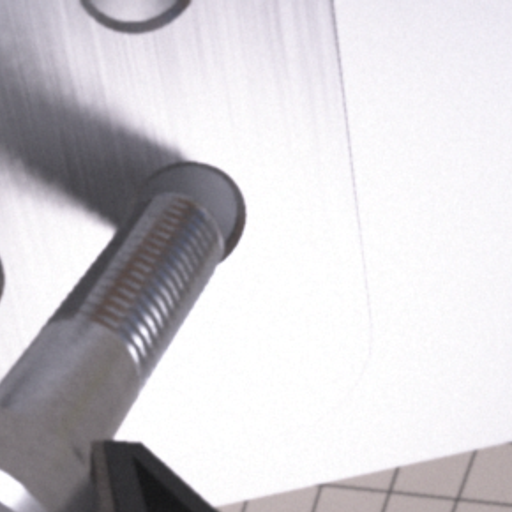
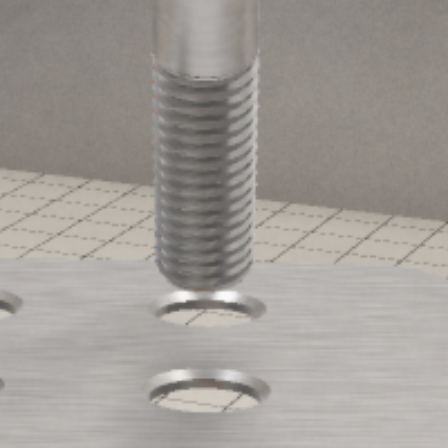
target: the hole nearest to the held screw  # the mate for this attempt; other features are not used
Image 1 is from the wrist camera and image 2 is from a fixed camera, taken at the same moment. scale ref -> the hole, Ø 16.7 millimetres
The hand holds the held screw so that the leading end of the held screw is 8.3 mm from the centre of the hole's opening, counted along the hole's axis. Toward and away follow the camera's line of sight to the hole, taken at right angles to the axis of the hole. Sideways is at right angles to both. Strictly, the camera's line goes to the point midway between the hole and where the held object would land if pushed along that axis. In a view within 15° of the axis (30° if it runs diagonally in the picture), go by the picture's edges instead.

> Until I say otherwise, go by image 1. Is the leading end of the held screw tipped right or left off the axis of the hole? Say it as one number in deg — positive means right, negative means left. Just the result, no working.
24
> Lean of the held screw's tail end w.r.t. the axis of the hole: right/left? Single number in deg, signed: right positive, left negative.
-24
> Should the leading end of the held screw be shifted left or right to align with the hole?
Right
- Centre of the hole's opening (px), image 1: (186, 220)
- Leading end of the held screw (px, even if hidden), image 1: (174, 240)
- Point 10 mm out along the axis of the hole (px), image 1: (195, 243)
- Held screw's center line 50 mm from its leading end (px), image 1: (59, 408)
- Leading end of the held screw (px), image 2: (204, 263)
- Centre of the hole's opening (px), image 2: (207, 307)
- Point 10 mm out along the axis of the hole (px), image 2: (208, 247)
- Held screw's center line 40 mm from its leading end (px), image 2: (205, 54)
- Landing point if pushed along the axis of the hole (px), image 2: (203, 313)
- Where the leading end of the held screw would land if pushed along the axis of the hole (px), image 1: (167, 221)
